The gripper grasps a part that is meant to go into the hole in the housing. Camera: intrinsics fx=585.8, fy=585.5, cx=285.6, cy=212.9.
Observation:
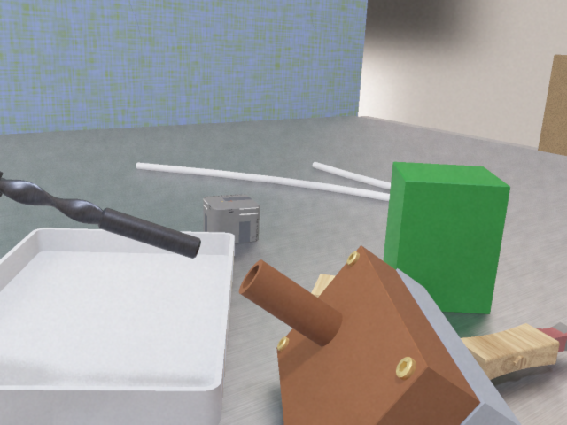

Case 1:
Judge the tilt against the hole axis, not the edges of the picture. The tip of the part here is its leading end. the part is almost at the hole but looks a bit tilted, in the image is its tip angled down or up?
its tip is angled up.

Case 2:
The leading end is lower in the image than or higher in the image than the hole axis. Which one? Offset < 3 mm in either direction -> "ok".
ok

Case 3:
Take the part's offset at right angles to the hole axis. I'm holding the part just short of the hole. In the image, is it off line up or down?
down
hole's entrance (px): [250, 276]
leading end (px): [198, 249]
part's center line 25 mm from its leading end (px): [127, 226]
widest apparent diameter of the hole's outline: 28 px
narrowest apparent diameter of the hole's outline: 7 px
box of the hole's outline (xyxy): [242, 264, 258, 288]
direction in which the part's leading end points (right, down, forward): [0.92, 0.33, 0.23]
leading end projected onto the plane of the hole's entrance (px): [247, 281]
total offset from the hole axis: 2 mm
